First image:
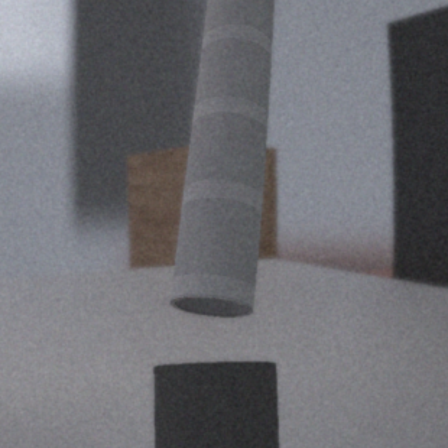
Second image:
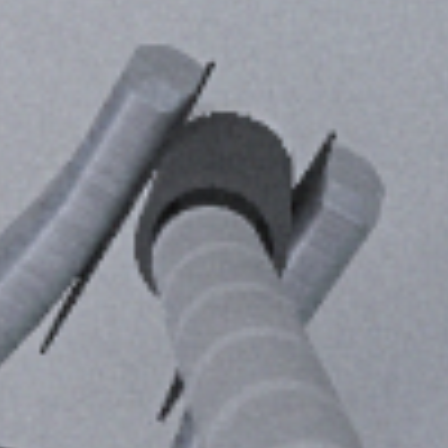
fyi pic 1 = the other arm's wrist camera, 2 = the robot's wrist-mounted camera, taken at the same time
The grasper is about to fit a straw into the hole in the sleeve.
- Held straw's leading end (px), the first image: (211, 307)
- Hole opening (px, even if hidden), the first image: (215, 365)
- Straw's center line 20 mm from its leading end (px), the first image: (226, 165)
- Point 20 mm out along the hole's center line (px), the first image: (210, 211)
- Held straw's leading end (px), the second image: (207, 260)
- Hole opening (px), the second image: (211, 246)
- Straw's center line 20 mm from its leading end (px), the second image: (231, 323)
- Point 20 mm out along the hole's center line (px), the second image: (199, 303)
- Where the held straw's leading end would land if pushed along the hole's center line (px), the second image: (212, 241)
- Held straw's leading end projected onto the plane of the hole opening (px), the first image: (213, 365)

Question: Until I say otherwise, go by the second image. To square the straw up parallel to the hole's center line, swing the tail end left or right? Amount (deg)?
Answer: 9 deg left

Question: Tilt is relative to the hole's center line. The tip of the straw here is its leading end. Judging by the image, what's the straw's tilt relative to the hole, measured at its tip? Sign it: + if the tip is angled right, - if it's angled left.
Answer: -9°

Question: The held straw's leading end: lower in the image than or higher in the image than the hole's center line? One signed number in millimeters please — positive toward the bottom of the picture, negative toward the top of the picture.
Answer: -0.5

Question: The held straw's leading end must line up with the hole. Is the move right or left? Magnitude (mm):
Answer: 0.1 mm left
